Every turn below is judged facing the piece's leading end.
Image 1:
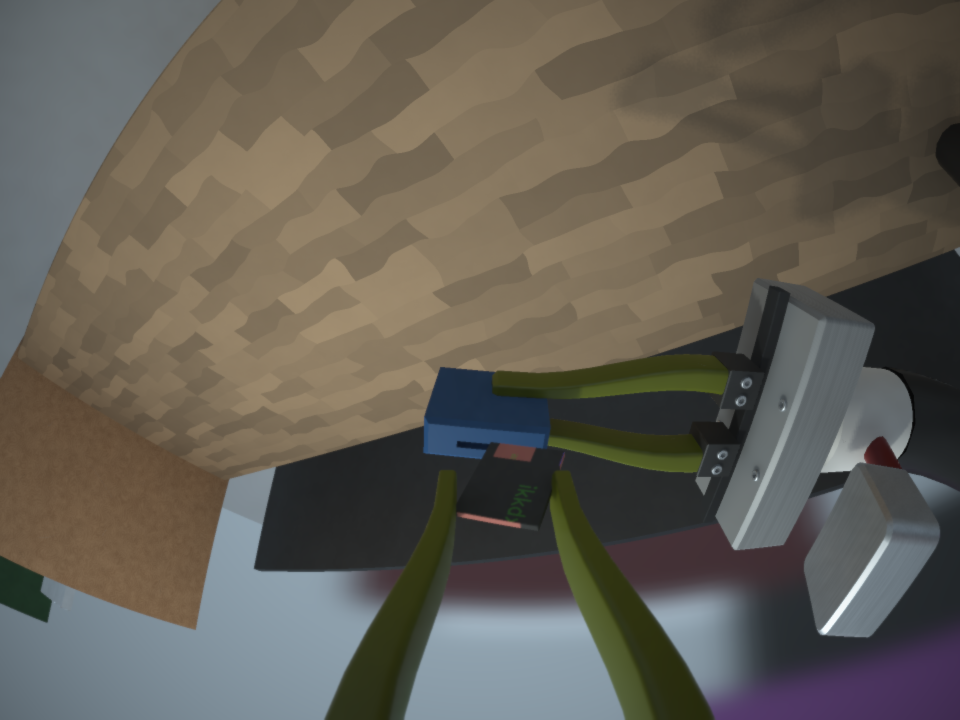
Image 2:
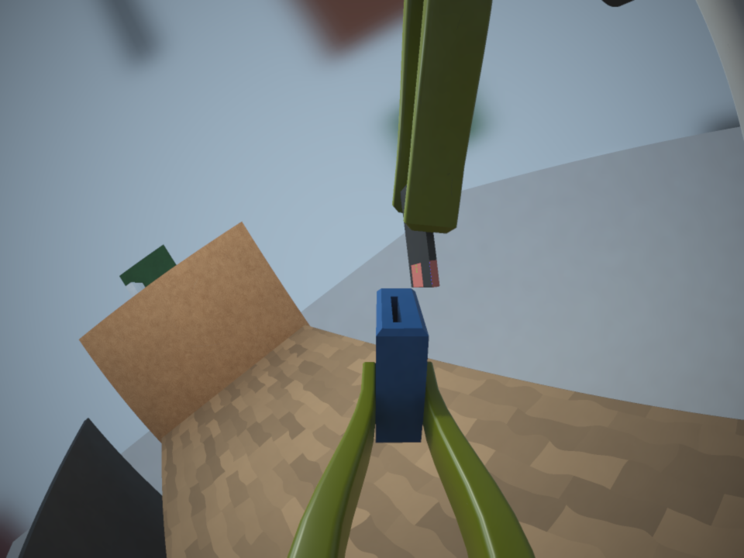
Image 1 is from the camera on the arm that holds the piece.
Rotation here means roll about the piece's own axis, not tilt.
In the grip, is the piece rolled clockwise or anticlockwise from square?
clockwise
